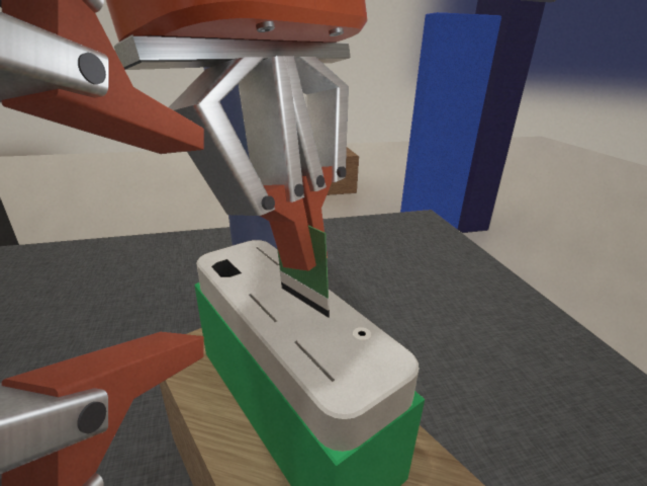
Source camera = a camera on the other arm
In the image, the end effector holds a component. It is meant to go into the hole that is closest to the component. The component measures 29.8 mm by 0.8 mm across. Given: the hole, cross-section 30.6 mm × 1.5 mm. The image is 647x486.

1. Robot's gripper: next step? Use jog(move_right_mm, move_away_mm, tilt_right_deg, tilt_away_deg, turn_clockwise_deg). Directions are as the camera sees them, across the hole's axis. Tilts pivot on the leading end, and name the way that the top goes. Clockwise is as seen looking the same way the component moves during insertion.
jog(4.0, -4.1, 4, 3, 8)

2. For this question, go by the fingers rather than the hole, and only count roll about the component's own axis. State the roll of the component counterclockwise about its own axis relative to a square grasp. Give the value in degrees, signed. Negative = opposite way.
-9

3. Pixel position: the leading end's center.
(304, 301)

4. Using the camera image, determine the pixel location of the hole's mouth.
(313, 359)

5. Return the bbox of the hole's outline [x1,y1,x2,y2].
[293, 340, 334, 381]

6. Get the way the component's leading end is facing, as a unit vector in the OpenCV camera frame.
[0.04, 0.86, 0.51]

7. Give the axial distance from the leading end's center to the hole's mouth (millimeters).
29.8 mm

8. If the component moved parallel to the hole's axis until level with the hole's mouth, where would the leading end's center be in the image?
(304, 353)

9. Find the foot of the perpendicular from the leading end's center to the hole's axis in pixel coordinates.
(313, 307)
